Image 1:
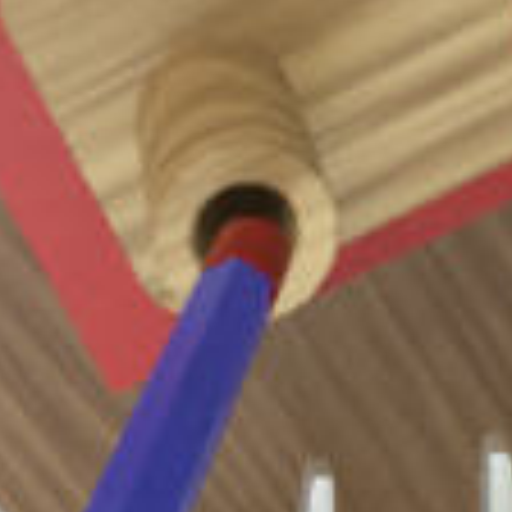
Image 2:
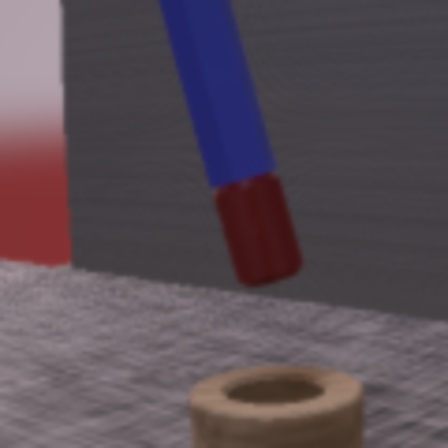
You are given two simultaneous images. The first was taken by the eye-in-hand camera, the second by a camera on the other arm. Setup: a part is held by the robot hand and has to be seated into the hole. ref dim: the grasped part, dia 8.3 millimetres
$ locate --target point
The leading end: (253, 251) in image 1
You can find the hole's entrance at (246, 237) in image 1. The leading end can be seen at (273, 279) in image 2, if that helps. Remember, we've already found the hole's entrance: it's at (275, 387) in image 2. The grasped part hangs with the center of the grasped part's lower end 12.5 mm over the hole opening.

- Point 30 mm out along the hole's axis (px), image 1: (274, 344)
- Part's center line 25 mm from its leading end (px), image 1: (213, 344)
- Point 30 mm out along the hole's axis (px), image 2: (267, 133)
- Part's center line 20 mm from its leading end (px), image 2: (226, 118)
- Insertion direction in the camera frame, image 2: [0.02, 0.98, 0.20]
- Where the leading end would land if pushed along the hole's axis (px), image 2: (276, 380)
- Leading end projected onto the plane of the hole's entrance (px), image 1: (243, 210)

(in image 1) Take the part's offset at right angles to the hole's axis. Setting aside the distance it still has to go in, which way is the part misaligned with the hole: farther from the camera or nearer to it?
Nearer

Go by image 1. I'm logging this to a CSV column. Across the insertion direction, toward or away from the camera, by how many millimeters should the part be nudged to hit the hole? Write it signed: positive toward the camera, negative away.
-3

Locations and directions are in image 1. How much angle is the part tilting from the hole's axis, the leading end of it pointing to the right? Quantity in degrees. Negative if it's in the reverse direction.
13.9

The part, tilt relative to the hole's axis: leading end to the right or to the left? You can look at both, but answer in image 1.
Right

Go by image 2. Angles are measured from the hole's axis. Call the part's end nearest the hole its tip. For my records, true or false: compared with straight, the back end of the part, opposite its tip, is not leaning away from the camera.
False

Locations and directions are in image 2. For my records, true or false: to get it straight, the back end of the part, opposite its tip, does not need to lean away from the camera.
True

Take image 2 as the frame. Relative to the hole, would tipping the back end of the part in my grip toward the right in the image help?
Yes
